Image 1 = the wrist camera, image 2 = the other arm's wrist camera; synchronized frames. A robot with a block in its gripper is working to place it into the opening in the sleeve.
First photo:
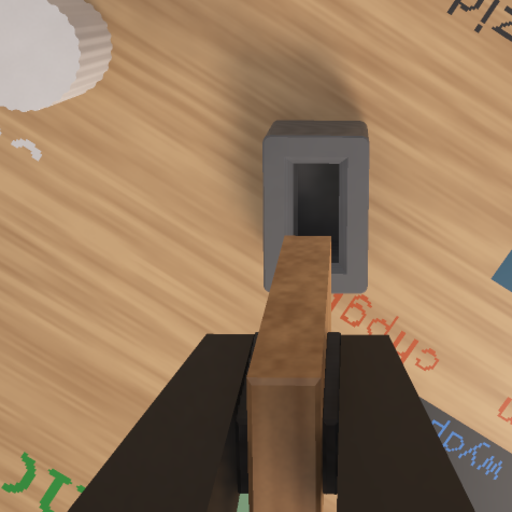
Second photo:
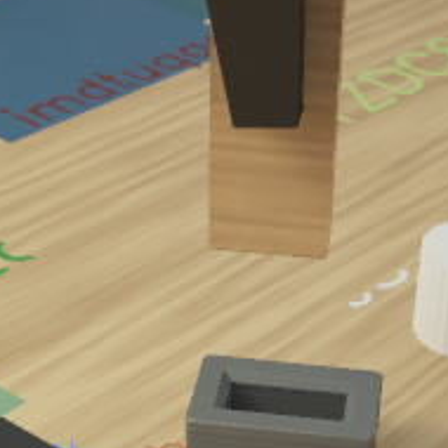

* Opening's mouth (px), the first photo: (315,216)
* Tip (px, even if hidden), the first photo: (308,291)
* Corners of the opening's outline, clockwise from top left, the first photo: (292,165), (339,165), (338,266), (292,265)
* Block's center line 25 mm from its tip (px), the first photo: (299,353)
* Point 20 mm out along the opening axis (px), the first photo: (311,244)
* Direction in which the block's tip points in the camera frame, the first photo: [0.01, -0.14, 0.99]
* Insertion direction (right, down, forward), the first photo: [0.01, -0.14, 0.99]
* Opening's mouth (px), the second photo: (286,394)
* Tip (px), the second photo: (270,244)
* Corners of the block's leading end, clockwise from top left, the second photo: (218,229), (326,240), (323,259), (212,248)
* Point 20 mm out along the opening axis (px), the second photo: (290,309)
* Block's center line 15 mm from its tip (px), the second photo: (272,170)
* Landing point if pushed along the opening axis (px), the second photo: (264,392)
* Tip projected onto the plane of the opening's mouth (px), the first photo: (316,234)
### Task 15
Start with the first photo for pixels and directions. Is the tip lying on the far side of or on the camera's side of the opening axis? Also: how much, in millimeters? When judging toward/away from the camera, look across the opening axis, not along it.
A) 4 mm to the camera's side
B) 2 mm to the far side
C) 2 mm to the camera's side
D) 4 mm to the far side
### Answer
D
